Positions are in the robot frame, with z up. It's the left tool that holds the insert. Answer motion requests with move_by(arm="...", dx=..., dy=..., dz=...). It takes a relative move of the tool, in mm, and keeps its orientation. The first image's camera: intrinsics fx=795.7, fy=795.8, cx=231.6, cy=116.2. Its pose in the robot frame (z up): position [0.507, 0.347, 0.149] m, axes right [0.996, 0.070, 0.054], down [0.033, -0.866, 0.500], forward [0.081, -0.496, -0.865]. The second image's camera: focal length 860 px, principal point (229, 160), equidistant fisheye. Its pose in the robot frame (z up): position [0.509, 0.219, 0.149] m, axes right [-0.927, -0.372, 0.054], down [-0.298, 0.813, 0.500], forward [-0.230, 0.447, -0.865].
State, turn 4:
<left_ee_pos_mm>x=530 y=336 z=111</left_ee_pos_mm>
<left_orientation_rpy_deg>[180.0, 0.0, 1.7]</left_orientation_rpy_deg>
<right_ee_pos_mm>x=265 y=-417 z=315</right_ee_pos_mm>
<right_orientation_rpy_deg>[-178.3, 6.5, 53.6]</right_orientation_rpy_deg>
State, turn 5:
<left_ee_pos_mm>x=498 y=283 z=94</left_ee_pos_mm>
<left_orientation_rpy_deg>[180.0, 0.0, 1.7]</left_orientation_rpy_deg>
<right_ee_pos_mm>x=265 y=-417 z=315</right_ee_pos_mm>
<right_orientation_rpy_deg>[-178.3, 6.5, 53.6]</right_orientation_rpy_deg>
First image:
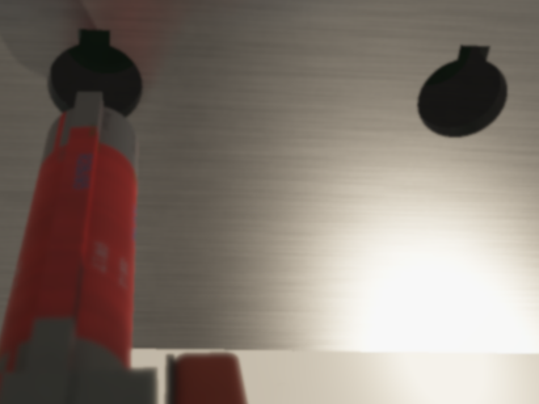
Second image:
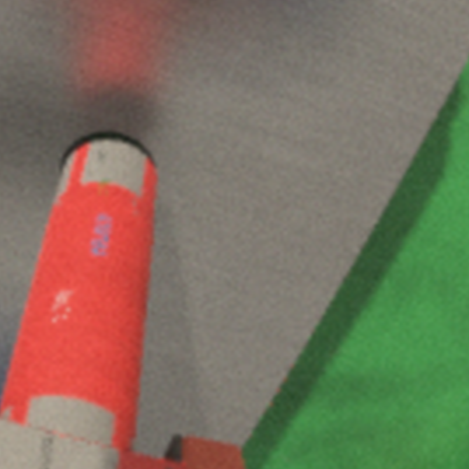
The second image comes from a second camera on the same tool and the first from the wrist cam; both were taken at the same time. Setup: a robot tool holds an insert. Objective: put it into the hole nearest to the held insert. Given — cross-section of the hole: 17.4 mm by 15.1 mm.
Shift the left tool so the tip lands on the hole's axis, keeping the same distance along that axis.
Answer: move_by(arm="left", dx=0, dy=5, dz=0)
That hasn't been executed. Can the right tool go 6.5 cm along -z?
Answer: move_by(arm="right", dx=0, dy=0, dz=-65)
